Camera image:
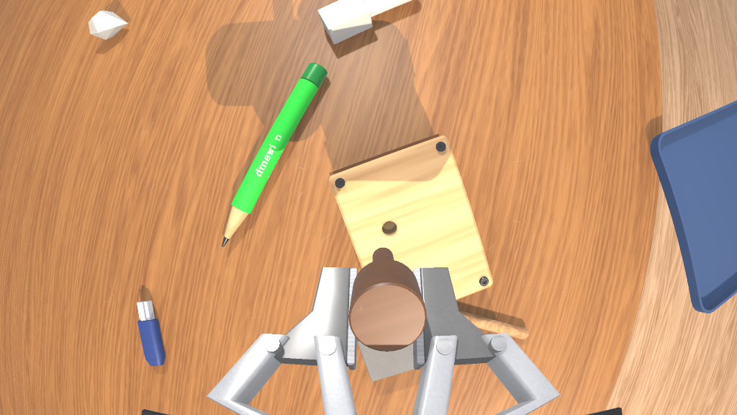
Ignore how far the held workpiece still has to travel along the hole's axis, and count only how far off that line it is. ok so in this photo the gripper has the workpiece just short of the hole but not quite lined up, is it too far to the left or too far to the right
too far to the left
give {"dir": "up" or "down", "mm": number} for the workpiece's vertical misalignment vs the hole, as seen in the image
{"dir": "up", "mm": 2}
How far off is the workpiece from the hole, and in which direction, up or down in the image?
2 mm up
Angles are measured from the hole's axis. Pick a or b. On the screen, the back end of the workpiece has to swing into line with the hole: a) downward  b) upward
b
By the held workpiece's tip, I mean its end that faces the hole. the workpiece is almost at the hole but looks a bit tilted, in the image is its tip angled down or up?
its tip is angled up.
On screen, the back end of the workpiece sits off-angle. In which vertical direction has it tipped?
Down
